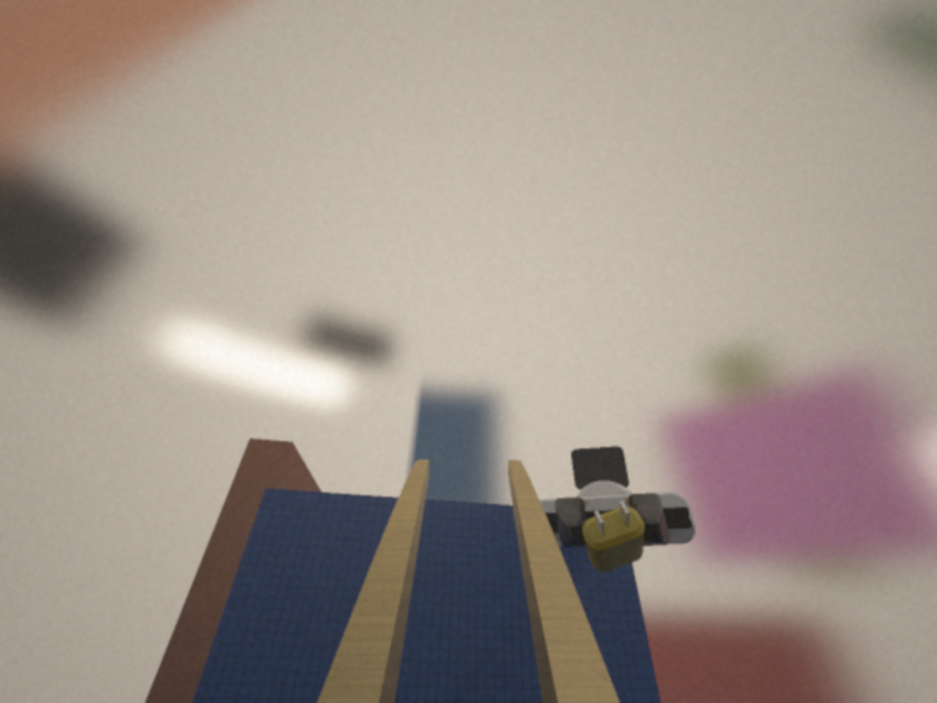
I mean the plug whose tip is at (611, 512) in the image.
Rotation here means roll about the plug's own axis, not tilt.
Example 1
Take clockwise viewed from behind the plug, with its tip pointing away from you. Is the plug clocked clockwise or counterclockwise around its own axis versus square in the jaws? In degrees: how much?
18.4° clockwise
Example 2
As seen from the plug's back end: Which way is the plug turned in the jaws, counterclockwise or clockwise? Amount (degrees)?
18.4° clockwise
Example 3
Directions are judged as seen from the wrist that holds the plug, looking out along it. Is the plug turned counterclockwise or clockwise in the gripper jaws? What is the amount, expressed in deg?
18.4° clockwise
